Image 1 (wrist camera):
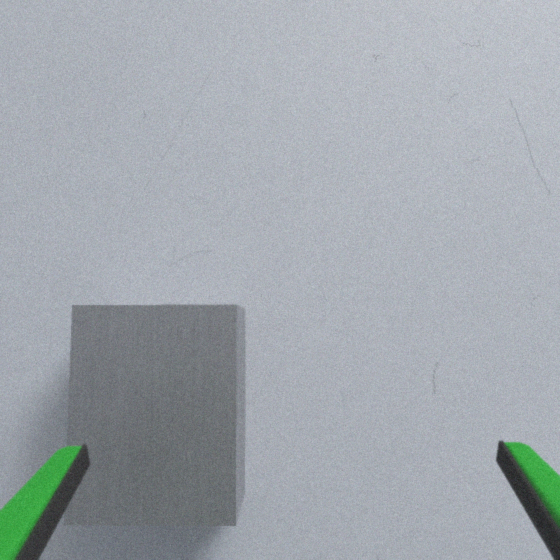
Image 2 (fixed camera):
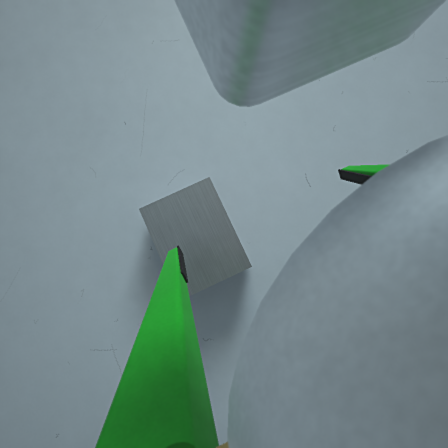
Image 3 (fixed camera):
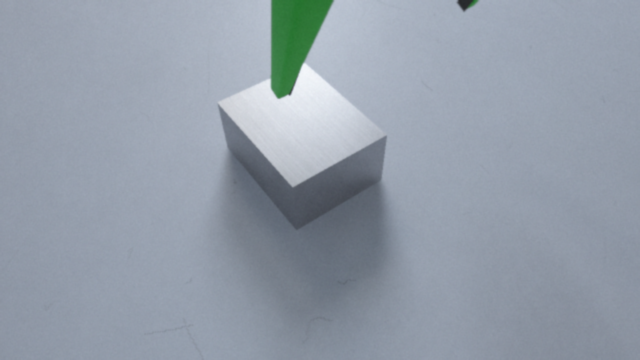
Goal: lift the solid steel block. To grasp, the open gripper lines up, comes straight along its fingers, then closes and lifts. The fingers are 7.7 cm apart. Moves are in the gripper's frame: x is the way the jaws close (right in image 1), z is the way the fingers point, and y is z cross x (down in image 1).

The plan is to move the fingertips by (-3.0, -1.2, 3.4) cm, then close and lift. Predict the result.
It's held firmly, and lifts cleanly.

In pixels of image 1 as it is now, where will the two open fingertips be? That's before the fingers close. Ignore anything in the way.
(10, 324) and (323, 320)
